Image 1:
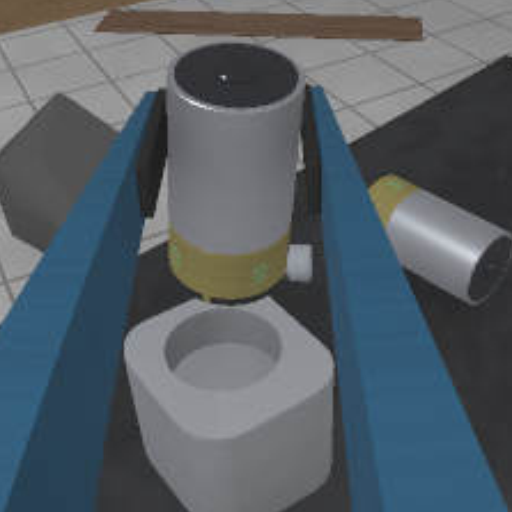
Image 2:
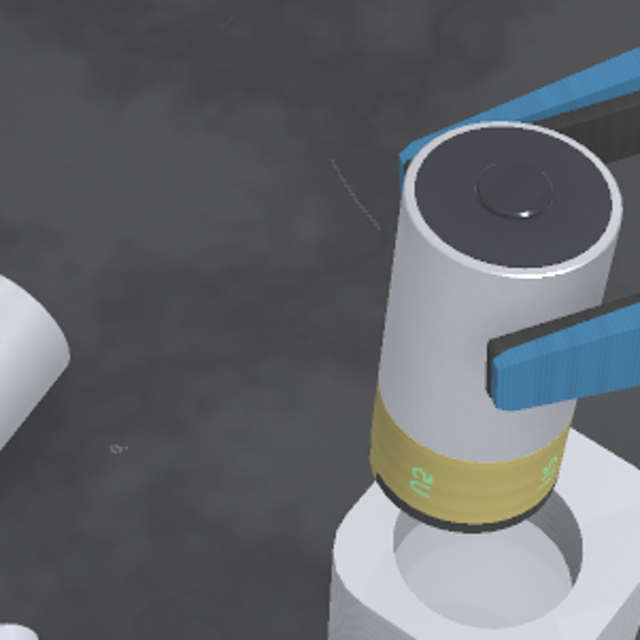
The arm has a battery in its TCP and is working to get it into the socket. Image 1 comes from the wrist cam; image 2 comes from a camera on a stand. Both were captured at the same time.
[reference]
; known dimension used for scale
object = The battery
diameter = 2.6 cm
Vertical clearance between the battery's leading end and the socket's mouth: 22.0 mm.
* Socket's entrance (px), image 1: (222, 347)
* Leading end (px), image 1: (227, 264)
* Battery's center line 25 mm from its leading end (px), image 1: (231, 177)
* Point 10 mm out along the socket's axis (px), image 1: (219, 317)
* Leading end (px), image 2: (463, 458)
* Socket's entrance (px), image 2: (488, 544)
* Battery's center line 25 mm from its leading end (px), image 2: (486, 336)
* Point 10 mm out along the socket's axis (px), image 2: (494, 509)
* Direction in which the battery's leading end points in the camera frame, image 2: [-0.06, 0.61, 0.79]
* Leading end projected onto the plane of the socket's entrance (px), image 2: (451, 539)
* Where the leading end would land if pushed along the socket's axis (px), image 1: (233, 333)

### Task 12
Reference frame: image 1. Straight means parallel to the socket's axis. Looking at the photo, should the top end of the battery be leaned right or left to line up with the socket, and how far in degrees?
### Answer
Left, 5°

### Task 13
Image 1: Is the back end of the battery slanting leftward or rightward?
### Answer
It slants rightward.

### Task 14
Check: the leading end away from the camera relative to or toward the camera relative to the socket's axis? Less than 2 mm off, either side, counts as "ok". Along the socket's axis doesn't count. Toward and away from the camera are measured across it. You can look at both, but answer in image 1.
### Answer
Away

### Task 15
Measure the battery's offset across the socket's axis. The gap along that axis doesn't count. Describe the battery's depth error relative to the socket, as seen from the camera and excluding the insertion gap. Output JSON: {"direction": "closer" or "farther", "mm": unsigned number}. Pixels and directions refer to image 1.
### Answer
{"direction": "farther", "mm": 4.6}

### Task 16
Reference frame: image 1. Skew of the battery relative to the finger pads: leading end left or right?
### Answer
Left

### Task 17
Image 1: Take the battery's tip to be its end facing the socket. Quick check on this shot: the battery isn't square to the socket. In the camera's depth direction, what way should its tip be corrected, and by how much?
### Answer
Toward the camera, 5°
